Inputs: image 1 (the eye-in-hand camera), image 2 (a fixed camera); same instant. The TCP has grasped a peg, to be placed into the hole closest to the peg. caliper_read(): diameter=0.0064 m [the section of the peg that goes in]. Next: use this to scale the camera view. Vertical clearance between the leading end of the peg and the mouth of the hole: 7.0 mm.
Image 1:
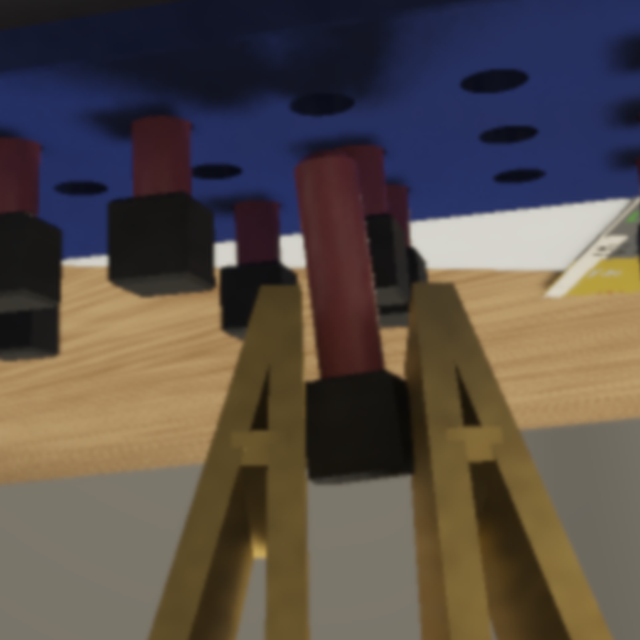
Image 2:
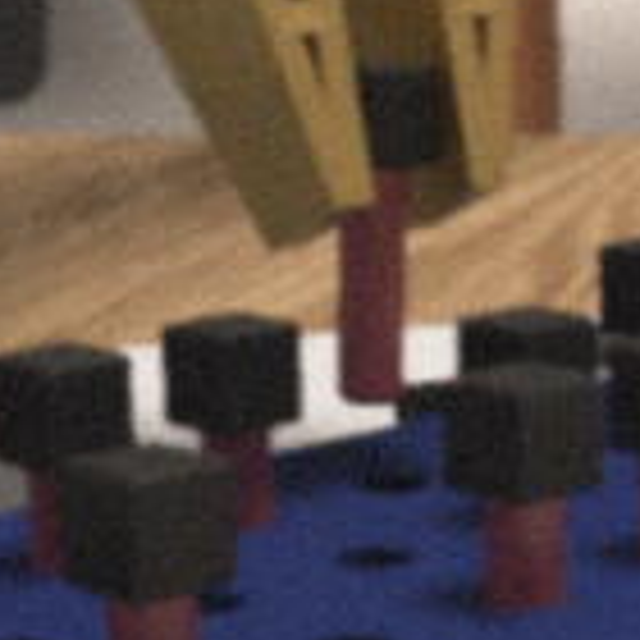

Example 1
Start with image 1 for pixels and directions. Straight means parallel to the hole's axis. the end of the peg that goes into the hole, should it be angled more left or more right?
right
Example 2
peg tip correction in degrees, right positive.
4
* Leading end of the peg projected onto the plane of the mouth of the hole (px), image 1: x=319, y=92
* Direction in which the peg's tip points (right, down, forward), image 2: [-0.03, 0.98, 0.17]
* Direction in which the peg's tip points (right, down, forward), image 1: [-0.12, -0.94, 0.32]
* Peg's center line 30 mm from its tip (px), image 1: x=364, y=462
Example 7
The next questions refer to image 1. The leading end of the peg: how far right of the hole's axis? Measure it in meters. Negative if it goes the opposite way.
-0.0001
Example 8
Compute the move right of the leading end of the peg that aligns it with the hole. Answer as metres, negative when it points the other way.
0.0001
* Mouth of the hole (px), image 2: x=392, y=484
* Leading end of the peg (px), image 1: x=323, y=157
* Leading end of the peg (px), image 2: x=369, y=403
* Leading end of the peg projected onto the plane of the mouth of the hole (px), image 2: x=371, y=476
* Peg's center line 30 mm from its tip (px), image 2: x=377, y=80
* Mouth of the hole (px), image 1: x=321, y=105
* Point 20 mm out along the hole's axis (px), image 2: x=385, y=271
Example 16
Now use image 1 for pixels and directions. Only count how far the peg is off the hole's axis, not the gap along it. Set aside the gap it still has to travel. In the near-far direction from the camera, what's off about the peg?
It's too near the camera.
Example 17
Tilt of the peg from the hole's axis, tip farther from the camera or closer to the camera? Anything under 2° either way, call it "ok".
ok
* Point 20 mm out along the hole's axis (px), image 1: x=332, y=290
